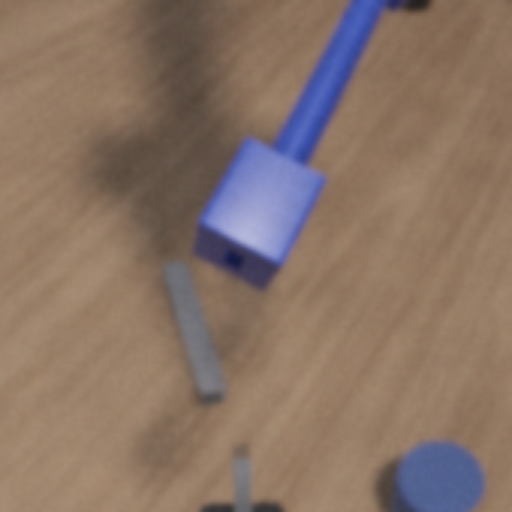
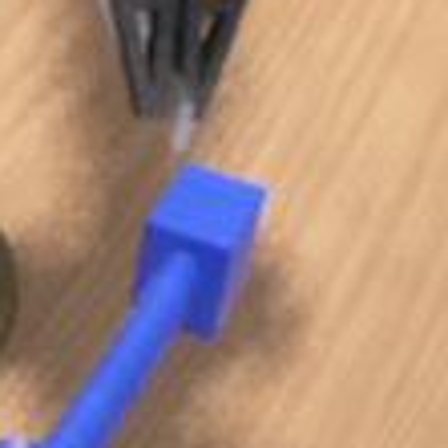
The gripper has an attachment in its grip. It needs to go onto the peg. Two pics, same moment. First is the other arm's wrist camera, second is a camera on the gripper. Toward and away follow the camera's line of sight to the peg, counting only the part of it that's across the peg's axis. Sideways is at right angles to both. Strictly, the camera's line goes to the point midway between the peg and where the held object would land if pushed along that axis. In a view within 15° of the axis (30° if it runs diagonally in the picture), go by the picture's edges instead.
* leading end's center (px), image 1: (233, 259)
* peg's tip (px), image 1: (241, 451)
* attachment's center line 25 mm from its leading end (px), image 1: (302, 131)
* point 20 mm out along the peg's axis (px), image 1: (239, 326)
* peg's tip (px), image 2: (183, 126)
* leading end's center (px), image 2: (215, 220)
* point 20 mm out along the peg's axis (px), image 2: (203, 172)
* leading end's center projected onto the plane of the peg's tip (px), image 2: (184, 145)
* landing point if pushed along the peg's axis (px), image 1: (235, 444)
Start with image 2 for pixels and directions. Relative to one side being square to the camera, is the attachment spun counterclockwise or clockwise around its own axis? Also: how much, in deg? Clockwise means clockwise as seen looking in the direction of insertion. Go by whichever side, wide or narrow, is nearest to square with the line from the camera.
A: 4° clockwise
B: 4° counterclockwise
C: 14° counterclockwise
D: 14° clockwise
C
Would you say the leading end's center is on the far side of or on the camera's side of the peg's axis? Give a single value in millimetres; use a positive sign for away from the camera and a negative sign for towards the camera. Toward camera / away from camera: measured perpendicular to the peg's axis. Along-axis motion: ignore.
4
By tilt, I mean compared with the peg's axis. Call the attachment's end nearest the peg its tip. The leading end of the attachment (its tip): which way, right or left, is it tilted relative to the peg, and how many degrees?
Right, 34°
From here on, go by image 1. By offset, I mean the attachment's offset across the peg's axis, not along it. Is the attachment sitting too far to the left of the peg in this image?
Yes
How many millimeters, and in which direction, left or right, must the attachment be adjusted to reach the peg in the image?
1 mm, right
